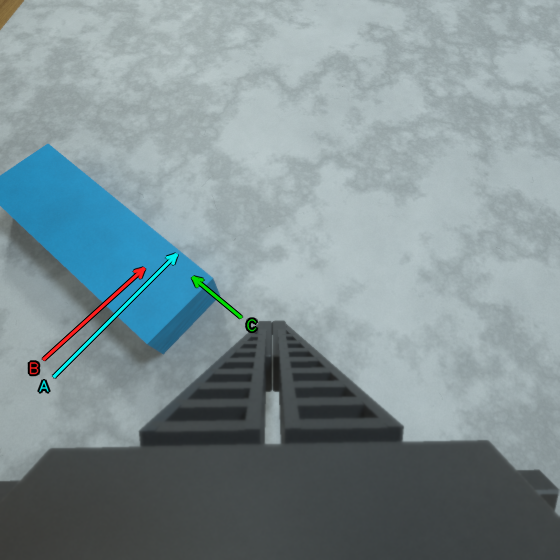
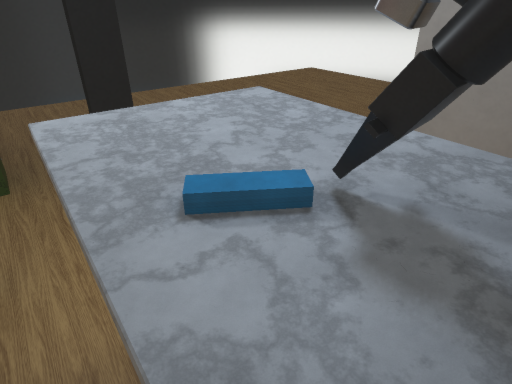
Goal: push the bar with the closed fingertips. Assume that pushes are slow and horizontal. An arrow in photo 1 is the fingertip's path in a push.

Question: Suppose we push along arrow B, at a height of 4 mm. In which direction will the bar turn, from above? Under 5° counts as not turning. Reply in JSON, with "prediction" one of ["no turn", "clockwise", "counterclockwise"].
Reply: {"prediction": "counterclockwise"}
